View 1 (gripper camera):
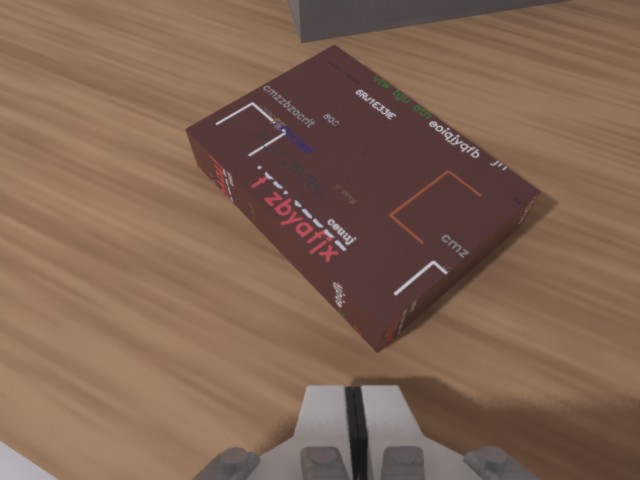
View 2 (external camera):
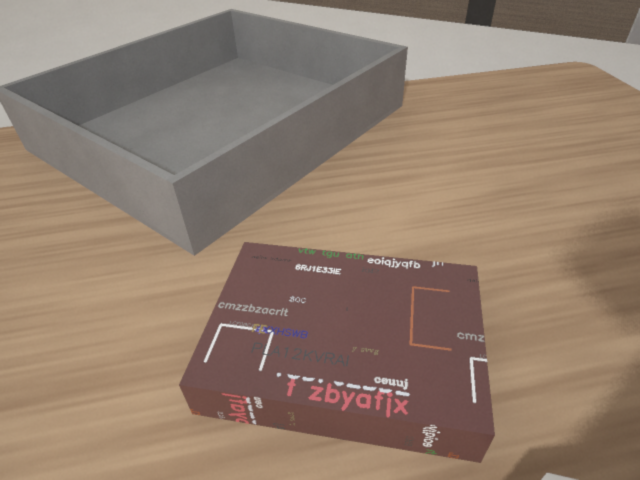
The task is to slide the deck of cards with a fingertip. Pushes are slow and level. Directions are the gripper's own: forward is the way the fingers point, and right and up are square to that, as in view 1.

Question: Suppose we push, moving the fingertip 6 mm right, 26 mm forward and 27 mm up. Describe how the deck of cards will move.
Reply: It slides, and turns counterclockwise by about 5° (seen from above).
